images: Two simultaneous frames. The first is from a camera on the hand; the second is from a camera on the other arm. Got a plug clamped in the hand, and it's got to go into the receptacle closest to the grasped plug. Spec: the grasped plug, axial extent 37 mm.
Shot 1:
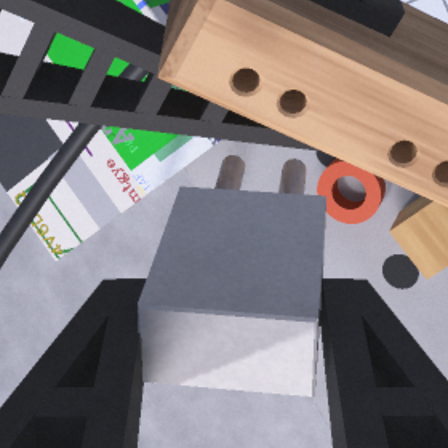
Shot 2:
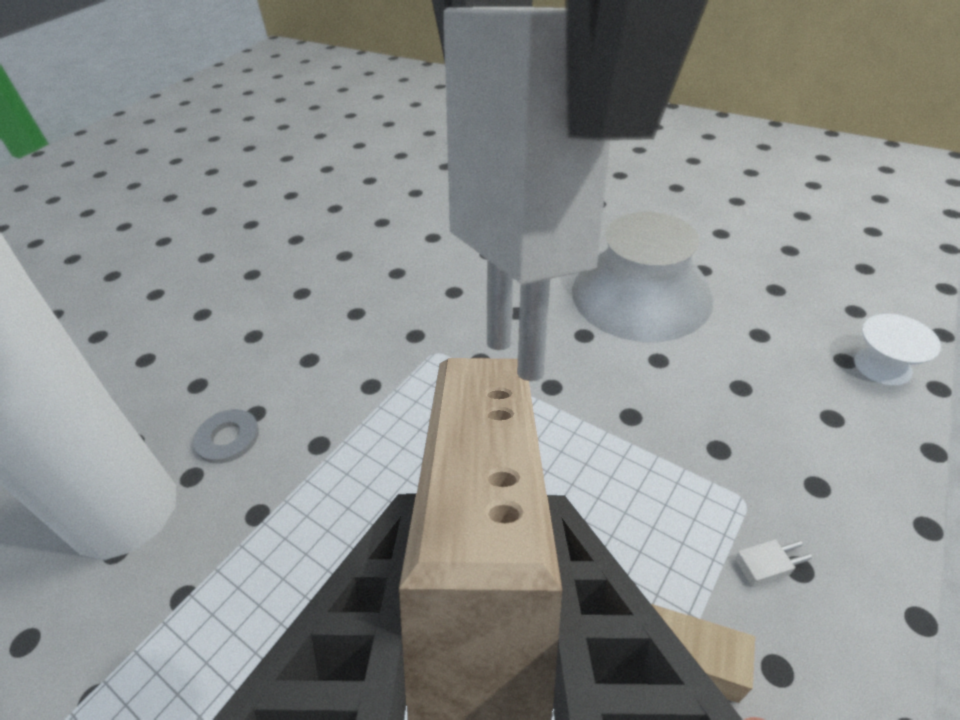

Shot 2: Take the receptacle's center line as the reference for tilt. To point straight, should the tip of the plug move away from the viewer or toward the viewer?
toward
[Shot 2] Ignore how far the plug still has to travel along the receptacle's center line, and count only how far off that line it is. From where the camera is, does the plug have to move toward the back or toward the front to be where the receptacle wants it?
back
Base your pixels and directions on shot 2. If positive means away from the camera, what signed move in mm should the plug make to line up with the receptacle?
+1.1 mm
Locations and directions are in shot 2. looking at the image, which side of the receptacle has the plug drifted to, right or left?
right
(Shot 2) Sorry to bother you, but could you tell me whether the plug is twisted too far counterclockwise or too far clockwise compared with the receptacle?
Counterclockwise
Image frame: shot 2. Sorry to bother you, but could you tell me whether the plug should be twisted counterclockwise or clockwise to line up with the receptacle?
Clockwise
